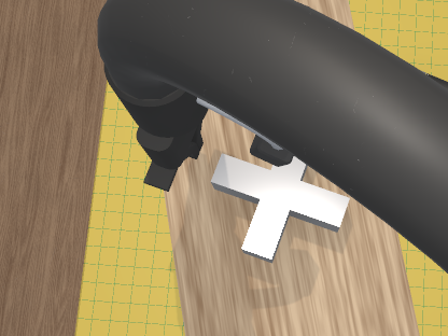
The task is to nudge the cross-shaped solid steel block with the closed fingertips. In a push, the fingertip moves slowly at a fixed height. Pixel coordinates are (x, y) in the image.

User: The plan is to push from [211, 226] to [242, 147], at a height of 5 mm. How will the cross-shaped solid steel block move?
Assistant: It slides, and turns clockwise by about 40° (seen from above).
